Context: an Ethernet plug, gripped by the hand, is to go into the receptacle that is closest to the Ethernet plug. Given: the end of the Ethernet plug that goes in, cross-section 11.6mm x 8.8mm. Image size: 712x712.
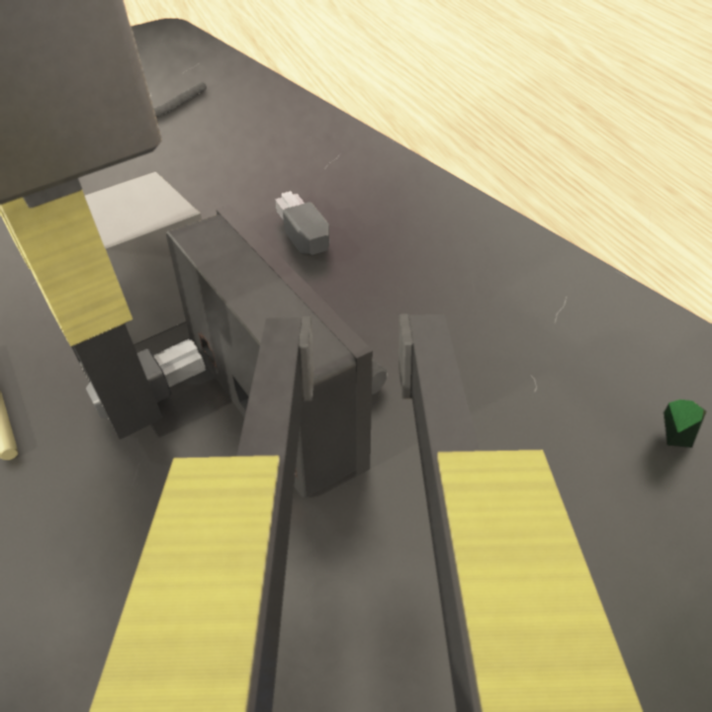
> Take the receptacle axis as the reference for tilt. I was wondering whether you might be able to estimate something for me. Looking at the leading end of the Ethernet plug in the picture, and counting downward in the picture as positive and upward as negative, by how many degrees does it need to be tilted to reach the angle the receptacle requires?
+2°
